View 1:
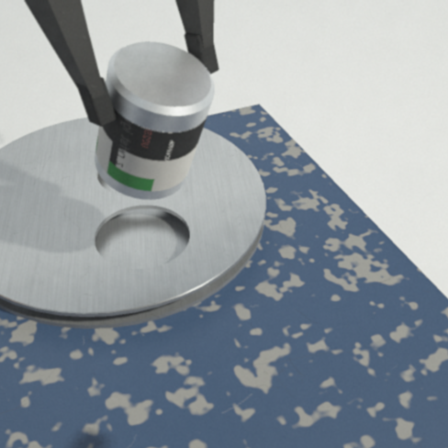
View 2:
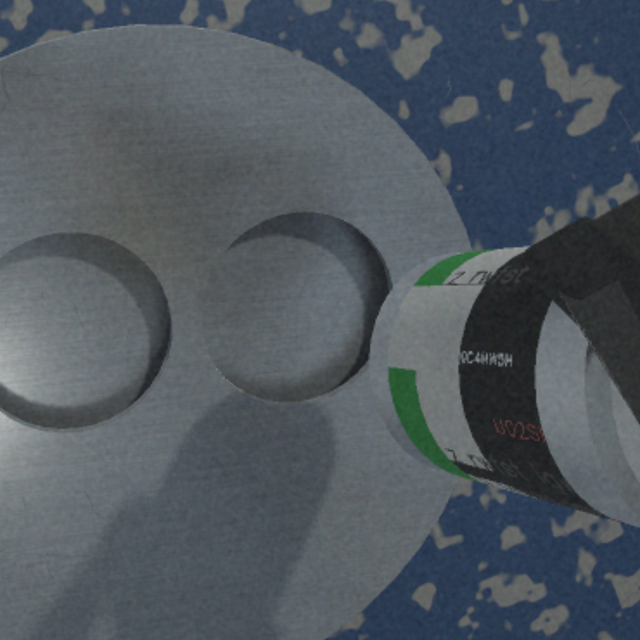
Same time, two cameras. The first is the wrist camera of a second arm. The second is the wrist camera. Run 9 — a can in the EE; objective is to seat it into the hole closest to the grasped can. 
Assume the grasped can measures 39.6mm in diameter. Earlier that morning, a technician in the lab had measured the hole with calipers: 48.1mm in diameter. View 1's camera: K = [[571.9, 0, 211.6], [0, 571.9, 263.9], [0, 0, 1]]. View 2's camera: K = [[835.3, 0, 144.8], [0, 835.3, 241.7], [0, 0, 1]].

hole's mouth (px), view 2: (299, 311)
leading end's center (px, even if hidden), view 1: (140, 167)
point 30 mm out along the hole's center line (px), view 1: (137, 187)
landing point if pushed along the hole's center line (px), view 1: (149, 251)
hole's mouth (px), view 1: (142, 235)
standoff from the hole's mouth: 49.8 mm
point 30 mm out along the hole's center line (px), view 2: (348, 350)
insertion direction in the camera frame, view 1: [0.00, 0.71, 0.71]
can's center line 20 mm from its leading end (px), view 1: (149, 132)
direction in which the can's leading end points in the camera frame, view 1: [-0.26, 0.55, 0.79]
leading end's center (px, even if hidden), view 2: (455, 361)
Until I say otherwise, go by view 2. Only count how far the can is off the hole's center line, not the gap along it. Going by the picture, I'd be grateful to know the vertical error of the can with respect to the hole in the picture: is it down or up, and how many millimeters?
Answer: Up, 3.8 mm
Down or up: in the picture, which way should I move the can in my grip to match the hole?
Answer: down
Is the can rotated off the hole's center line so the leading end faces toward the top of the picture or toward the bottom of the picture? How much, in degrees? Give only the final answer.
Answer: down, 15°
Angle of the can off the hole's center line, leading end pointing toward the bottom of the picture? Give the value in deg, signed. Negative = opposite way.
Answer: 15
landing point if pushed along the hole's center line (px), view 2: (348, 293)
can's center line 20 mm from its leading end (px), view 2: (539, 369)
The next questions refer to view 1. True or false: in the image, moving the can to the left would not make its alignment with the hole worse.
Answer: True
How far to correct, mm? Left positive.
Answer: 2.7 mm
